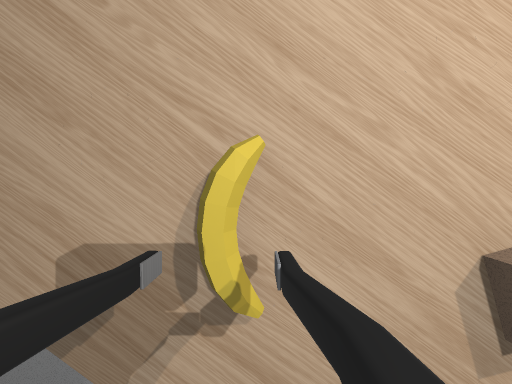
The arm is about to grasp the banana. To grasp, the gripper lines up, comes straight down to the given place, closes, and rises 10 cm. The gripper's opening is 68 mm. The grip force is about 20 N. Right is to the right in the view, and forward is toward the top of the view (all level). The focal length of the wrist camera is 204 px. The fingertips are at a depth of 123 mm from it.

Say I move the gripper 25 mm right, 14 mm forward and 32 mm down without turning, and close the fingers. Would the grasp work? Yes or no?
No
